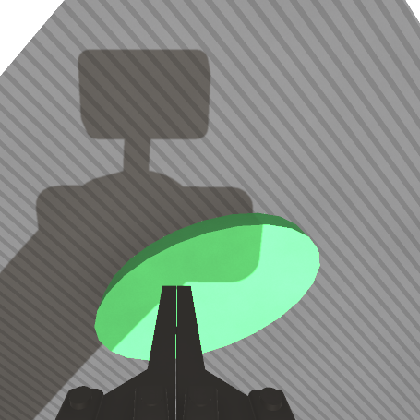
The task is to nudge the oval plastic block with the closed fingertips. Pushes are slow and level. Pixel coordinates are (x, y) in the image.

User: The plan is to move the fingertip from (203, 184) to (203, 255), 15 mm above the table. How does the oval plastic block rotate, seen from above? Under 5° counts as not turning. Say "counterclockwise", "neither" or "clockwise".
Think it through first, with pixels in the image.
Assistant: In the image, it goes mostly down.
The center of mass is at (202, 287).
The push's line passes through the center of mass.
Pushing down, through the center of mass, slides it with almost no turn.
Answer: neither
